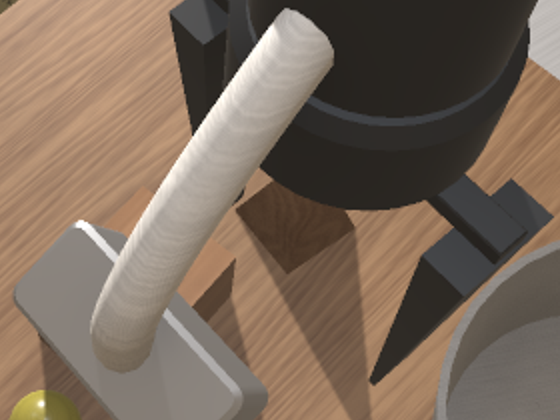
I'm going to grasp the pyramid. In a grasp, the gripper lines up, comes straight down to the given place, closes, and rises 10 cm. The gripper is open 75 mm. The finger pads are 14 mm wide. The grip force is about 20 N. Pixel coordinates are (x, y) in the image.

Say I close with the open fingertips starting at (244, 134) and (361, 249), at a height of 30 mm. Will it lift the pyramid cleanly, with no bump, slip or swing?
Yes.
